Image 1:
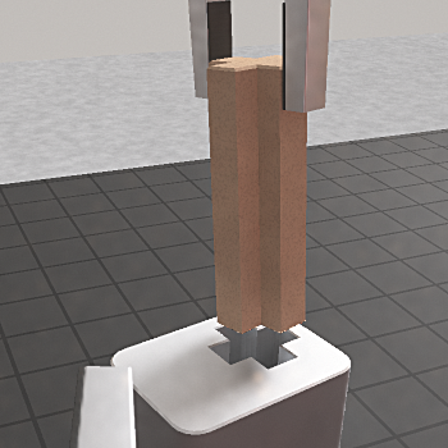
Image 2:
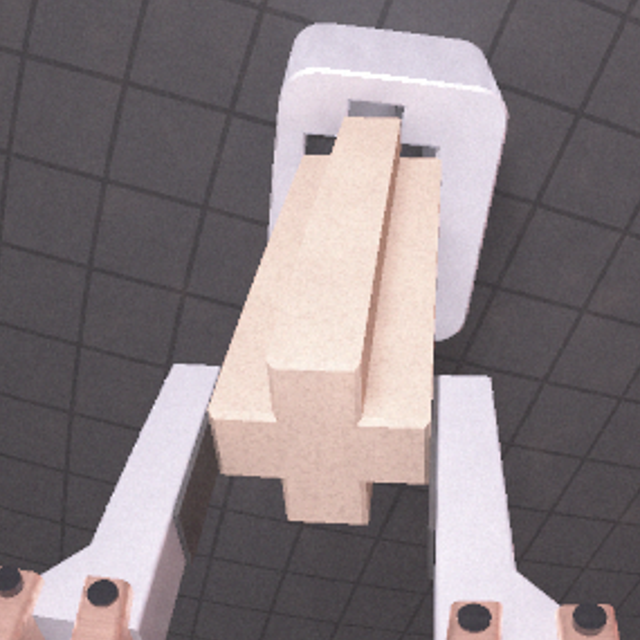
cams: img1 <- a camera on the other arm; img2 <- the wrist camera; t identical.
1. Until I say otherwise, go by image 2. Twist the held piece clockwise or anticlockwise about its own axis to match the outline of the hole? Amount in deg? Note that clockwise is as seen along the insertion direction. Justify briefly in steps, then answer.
Across its tip, its midline runs from [308, 178] to [437, 182]
Matched to the hole, that would run from [309, 170] to [436, 189]
So it's rolled about 7° anticlockwise
Answer: Clockwise, 7°

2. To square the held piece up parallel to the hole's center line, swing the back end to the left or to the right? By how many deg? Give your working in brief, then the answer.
Tip at [372, 180]
50 mm back along its center line: [352, 276]
If it were straight, that would be at [376, 278]
The difference has a component of 24.1 px to the left
At about 4.47 px/mm, that's 24.1 / 4.47 = 5.4 mm
Its back end leans asin(5.4 / 50) = 6° that way, so its tip points to the right
Answer: Right, 6°

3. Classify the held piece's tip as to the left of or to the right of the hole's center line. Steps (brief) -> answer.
Tip at [372, 180], hole at [368, 165]
Gap along the axis ≈ 13.3 mm
Pushed straight in, it lands at [371, 160]
Its miss has a component of 3.5 px to the right
Scale that way ≈ 3.46 px/mm
Offset = 3.5 / 3.46 = 1.0 mm
Answer: Right

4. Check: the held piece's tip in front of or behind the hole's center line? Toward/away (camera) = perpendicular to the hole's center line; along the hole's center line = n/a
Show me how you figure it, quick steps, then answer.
Image 2: tip at [372, 180], hole at [368, 165]
Image 1: tip at [260, 315], hole at [254, 341]
Let g be the gap along the axis, d the offset away from image 2's camera, and s the offset to the right in image 2
s ≈ 1.0 mm
In image 2 it looks 4.0 mm out along the axis: 0.42 g + 0.91 d = 4.0
In image 1 it looks 11.5 mm out along the axis: 0.84 g - 0.41 d - 0.35 s = 11.5
Solving: g = 13.3 mm, d = -1.7 mm
Answer: In front

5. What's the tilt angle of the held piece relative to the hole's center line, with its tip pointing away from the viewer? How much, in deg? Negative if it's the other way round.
1
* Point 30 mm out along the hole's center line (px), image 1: [258, 282]
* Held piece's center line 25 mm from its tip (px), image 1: [259, 262]
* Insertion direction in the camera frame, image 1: [-0.02, 0.88, 0.47]
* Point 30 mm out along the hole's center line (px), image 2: [369, 215]
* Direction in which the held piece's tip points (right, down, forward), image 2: [-0.07, -0.53, 0.85]
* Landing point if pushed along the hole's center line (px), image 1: [259, 341]
